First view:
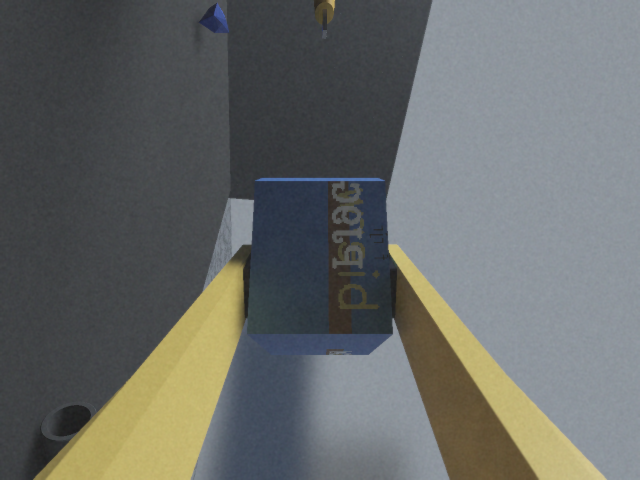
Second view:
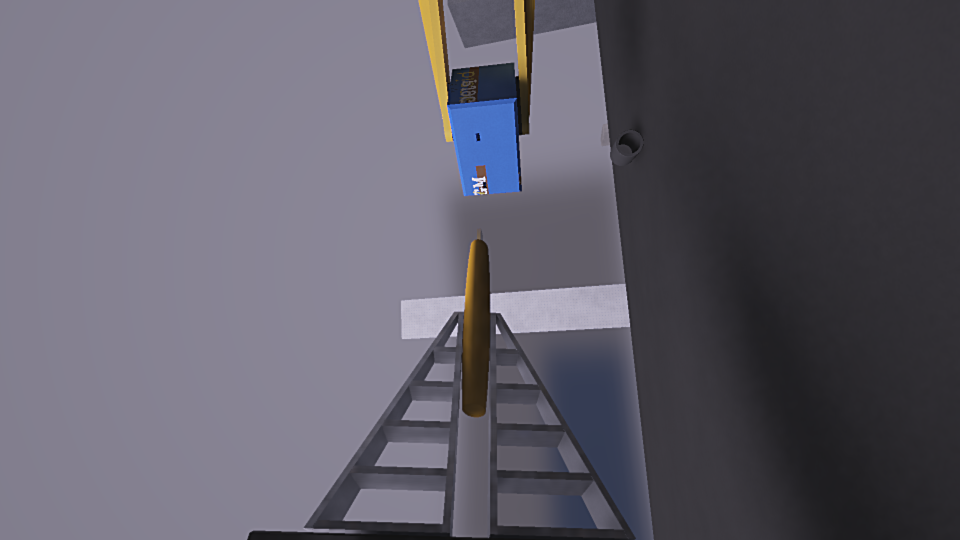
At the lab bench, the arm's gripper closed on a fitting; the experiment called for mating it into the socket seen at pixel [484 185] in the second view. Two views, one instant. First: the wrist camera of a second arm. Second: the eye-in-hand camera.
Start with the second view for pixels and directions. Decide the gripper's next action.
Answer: Roll the fitting 5° clockwise, as seen from its rear end. Move the fitting 1.5 mm to the right and 25.7 mm further from the camera. Then push it straight in.
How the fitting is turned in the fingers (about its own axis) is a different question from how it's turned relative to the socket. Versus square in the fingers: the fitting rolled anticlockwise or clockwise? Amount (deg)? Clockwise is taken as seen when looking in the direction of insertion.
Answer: Can't tell exactly from this view: somewhere between 12° clockwise and 27° anticlockwise. A closer look or another angle would help.
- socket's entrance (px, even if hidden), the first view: (330, 237)
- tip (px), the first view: (324, 34)
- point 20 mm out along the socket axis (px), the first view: (329, 183)
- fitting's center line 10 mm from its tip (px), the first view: (324, 10)
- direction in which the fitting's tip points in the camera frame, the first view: [0.00, 0.95, -0.33]
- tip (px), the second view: (480, 231)
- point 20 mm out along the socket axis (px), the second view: (484, 211)
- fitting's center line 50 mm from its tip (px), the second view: (476, 348)
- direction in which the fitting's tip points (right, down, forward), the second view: [0.02, -0.75, 0.66]
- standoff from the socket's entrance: 60.9 mm
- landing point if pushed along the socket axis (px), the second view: (483, 141)
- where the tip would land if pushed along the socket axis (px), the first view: (325, 207)
